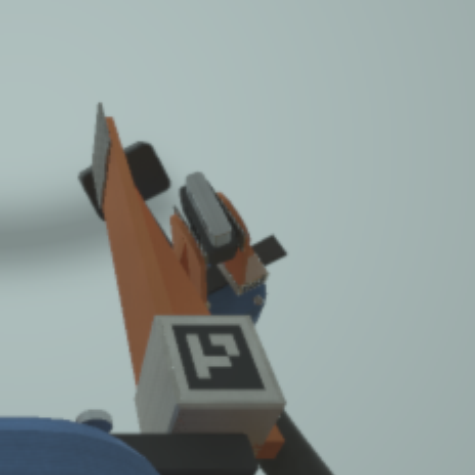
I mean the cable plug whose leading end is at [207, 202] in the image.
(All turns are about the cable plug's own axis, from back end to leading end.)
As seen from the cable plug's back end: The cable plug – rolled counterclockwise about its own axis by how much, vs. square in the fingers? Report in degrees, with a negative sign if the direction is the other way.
8
